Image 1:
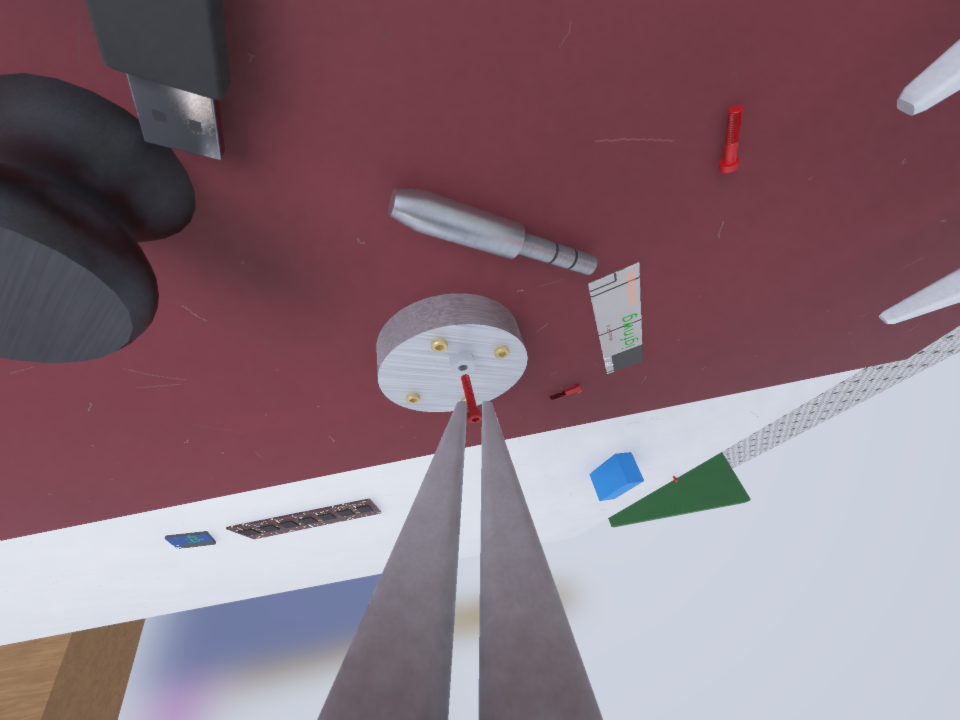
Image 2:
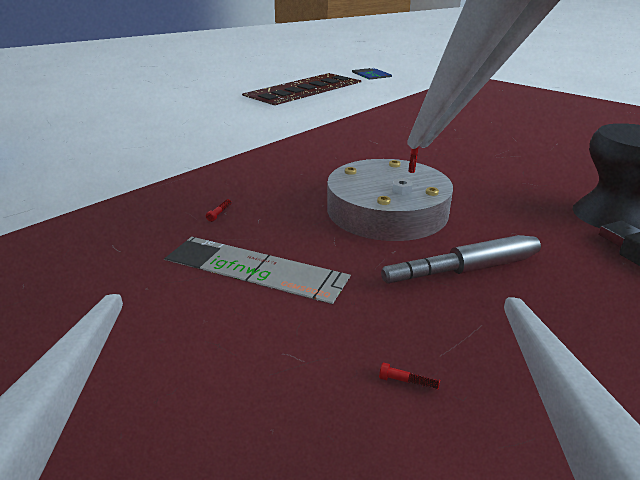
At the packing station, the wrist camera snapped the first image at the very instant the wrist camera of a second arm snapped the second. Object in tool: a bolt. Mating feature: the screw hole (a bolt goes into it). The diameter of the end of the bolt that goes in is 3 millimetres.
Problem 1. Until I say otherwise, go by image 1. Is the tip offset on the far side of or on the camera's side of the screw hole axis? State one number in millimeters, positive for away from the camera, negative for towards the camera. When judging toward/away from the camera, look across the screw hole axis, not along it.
-3.8
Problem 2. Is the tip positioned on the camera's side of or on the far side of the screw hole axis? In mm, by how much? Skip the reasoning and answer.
3.8 mm to the camera's side
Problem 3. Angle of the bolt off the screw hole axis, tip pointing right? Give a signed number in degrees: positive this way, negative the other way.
-2
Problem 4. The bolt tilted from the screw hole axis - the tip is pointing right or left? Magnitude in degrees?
2° left
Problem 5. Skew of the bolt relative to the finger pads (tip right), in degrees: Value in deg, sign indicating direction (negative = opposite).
-13
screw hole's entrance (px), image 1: [463, 367]
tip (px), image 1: [464, 376]
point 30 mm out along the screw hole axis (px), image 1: [479, 447]
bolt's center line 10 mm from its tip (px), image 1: [471, 401]
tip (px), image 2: [411, 171]
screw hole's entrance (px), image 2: [402, 182]
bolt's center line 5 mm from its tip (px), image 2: [413, 160]
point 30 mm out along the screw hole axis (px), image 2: [409, 114]
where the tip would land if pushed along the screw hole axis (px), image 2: [410, 184]
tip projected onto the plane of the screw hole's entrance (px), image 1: [461, 361]
